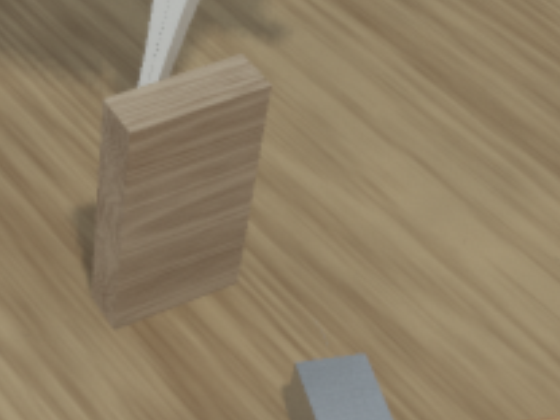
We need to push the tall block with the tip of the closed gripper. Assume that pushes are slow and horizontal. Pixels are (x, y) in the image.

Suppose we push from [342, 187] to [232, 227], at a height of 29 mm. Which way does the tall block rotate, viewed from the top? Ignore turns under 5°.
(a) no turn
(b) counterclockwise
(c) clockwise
a
